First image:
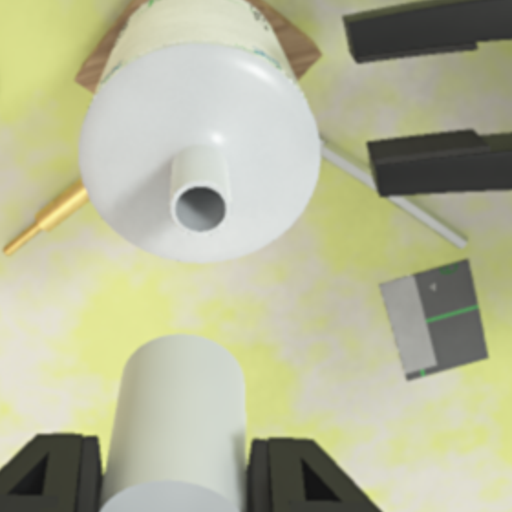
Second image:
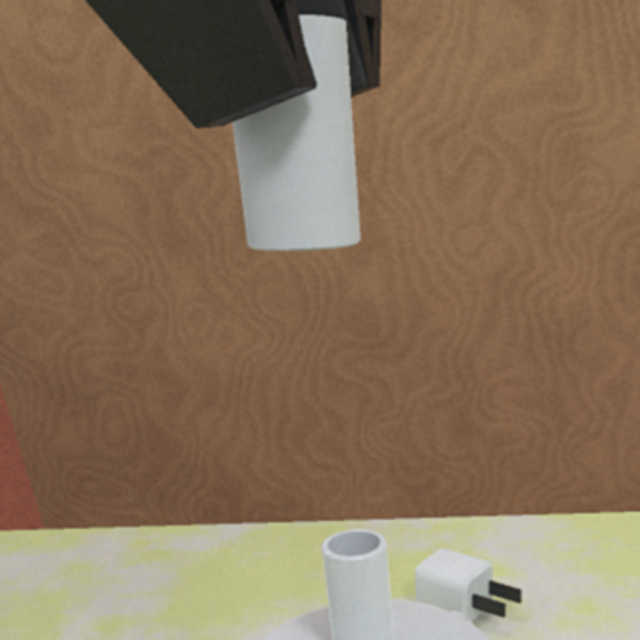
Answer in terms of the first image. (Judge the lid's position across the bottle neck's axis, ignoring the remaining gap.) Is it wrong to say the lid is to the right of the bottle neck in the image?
Yes
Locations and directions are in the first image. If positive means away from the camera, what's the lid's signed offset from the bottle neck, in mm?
+3.9 mm
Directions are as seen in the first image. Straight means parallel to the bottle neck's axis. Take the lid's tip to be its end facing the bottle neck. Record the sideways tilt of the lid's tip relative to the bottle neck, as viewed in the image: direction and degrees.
Right, 2°
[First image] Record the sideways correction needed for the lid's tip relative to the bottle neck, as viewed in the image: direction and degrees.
Left, 2°
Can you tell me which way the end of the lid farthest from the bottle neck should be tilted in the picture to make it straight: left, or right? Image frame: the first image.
Right
